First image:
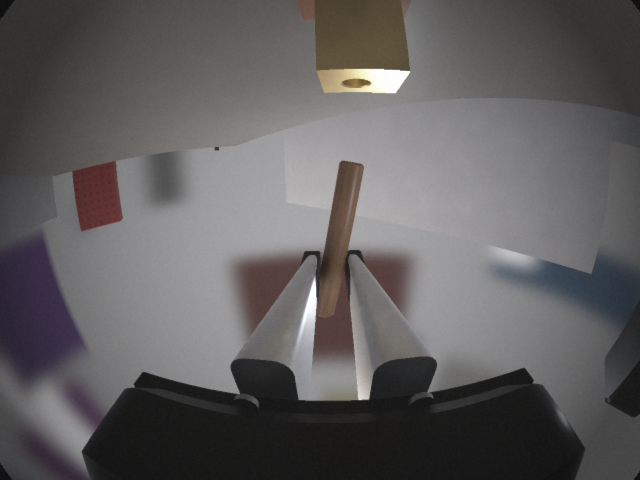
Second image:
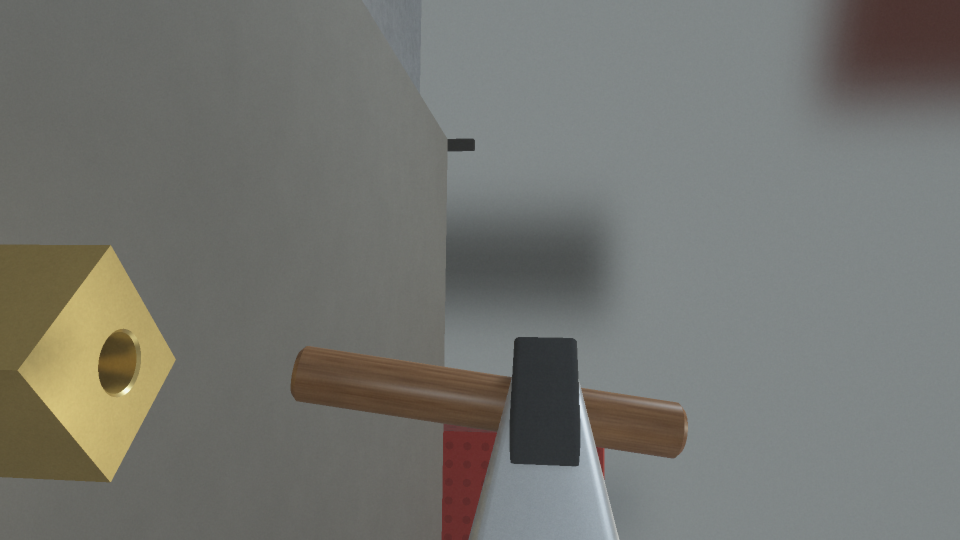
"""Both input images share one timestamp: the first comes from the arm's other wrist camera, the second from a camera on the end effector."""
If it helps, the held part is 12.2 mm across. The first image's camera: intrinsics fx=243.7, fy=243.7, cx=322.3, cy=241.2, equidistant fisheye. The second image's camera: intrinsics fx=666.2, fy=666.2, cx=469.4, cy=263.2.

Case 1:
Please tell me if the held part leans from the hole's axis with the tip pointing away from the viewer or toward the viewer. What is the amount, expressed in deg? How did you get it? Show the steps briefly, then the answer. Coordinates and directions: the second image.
If it were straight, the held part would be seen about 69° from end-on
It's seen about 78° from end-on
Its tail end leans 78 - 69 = 9° away from the viewer, so its tip points toward the viewer
Answer: Toward, 9 deg
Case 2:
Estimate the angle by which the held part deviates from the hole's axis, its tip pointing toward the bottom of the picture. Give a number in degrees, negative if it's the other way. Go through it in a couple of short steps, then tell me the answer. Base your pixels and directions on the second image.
Tip at (297,372)
50 mm back along its center line: (521,406)
If it were straight, that would be at (525,378)
The difference has a component of 29.0 px toward the bottom of the picture
At about 4.72 px/mm, that's 29.0 / 4.72 = 6.1 mm
Its tail end leans asin(6.1 / 50) = 7° that way, so its tip points toward the top of the picture
Answer: -7
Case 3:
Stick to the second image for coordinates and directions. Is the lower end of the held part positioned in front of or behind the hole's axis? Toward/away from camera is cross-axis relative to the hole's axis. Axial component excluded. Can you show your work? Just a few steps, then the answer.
The second image: tip at (297,372), hole at (120,362)
The first image: tip at (352,162), hole at (356,83)
Let g be the gap along the axis, d the offset away from the second image's camera, and s the offset downward in the second image
s ≈ 1.1 mm
In the second image it looks 34.7 mm out along the axis: 0.83 g + 0.56 d = 34.7
In the first image it looks -3.1 mm across the axis (right is positive): -0.81 d - 0.58 s = -3.1
Solving: g = 39.8 mm, d = 3.0 mm
Answer: Behind
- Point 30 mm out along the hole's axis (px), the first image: (358,142)
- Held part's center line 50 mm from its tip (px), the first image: (334,257)
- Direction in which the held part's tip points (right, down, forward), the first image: [0.16, -0.94, -0.31]
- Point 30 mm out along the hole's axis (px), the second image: (249,366)
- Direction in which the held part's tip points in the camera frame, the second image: [-0.99, -0.15, -0.01]
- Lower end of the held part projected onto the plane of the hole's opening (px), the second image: (128,367)
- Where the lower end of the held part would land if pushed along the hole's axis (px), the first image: (349,84)
